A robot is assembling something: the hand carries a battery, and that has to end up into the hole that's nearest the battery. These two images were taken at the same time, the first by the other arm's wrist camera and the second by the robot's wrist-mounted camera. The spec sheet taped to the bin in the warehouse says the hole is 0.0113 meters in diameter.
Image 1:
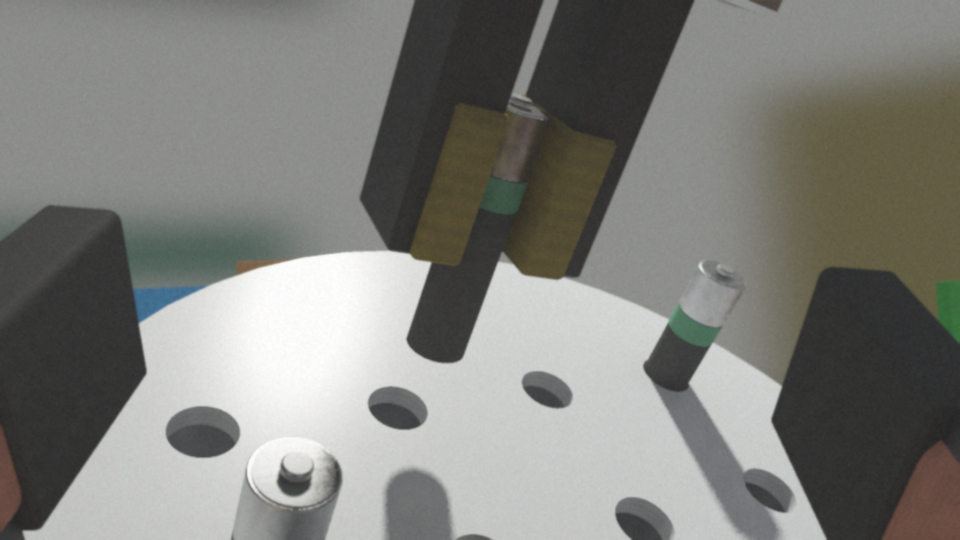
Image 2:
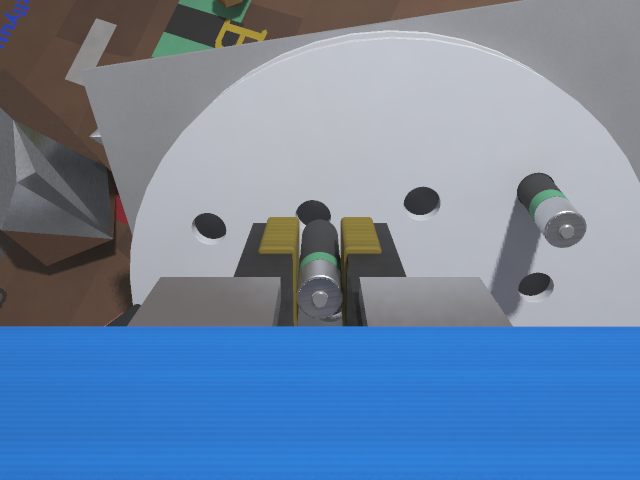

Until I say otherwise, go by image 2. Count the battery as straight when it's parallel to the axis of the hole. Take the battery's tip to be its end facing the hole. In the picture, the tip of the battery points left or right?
left
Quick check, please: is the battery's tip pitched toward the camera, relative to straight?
No
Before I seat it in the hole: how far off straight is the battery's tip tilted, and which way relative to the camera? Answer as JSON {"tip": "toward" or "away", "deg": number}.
{"tip": "away", "deg": 8}
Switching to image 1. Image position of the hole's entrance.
(397, 407)
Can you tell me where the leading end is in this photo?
(434, 348)
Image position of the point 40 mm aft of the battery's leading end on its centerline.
(510, 130)
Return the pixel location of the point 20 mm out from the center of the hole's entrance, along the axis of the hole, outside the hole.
(427, 321)
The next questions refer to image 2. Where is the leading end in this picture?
(319, 236)
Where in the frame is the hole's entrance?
(313, 216)
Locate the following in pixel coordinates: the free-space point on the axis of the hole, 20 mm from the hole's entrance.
(308, 244)
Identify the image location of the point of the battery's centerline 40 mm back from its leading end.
(319, 290)
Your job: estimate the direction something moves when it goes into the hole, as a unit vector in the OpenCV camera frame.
[0.06, -0.43, 0.90]
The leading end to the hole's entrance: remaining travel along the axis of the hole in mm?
14 mm
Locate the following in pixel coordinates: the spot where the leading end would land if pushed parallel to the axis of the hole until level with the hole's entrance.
(322, 216)
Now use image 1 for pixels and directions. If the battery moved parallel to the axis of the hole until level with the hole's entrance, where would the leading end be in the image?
(413, 407)
